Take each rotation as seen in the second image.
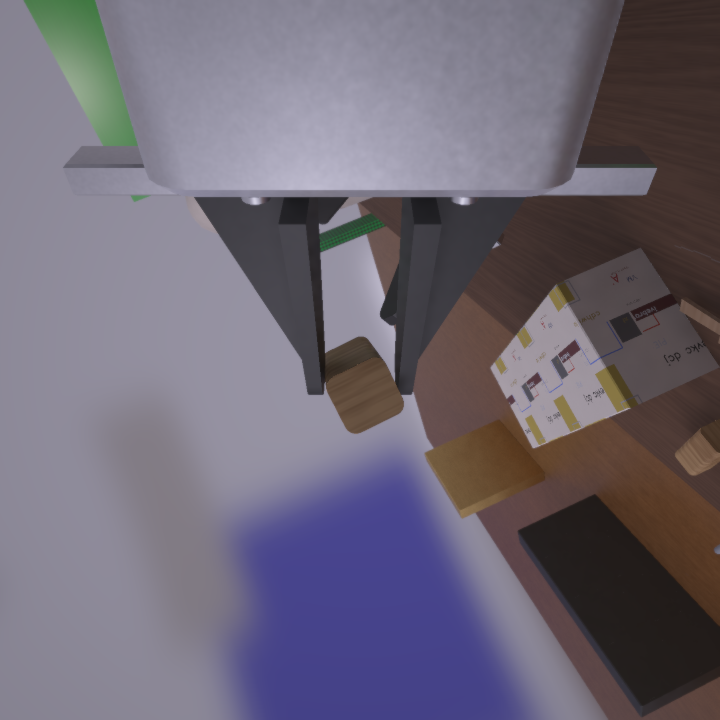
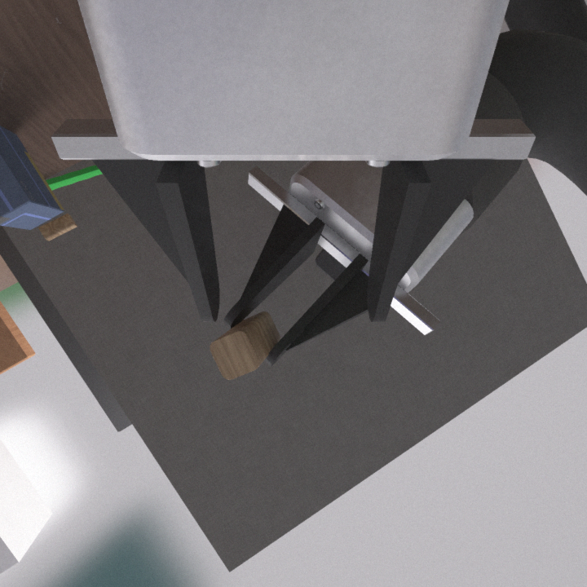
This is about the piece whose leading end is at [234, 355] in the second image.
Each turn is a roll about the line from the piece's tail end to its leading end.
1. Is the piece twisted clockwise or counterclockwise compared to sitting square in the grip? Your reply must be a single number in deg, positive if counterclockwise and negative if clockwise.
-26
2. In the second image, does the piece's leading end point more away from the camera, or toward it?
toward
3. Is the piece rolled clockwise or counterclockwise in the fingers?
clockwise
